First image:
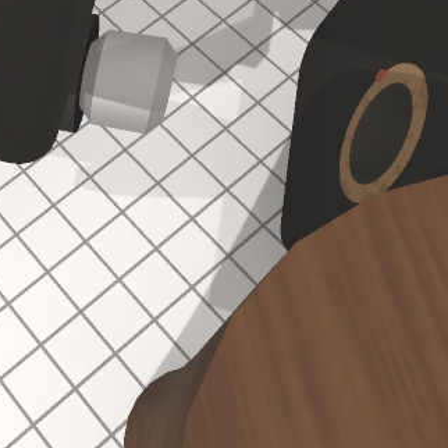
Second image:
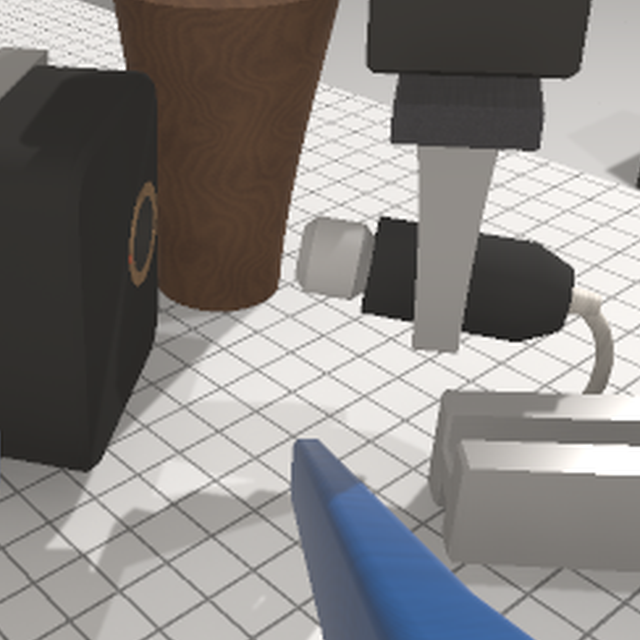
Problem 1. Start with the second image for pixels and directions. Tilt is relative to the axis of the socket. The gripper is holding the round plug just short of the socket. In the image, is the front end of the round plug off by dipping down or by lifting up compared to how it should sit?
up
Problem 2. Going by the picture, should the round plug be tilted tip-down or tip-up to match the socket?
tip-down
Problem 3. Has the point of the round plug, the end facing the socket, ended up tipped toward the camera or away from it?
Toward the camera
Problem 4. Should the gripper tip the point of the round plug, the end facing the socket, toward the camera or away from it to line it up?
Away from it
